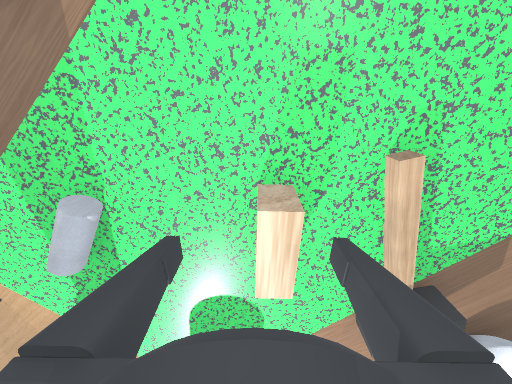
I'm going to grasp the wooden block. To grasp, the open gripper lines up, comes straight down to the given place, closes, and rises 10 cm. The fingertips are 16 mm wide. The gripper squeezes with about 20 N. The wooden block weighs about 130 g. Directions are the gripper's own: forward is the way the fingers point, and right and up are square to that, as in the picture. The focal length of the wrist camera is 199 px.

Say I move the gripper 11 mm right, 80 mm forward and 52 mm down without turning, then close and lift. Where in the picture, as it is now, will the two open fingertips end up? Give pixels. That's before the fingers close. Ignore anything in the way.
(226, 235) and (307, 236)

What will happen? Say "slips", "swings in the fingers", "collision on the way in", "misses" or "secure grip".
secure grip

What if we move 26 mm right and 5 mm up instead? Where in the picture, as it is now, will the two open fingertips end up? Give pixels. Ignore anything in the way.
(227, 240) and (379, 242)

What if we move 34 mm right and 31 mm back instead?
(237, 295) and (437, 297)
